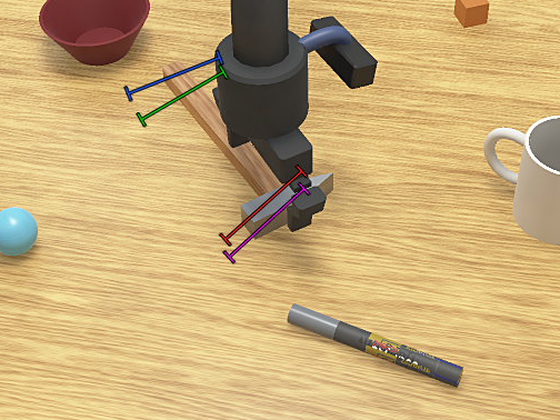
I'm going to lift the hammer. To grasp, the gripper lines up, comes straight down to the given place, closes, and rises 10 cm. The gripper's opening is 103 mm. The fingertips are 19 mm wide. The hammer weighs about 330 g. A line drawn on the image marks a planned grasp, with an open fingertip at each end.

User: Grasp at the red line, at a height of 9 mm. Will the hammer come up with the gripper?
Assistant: Yes
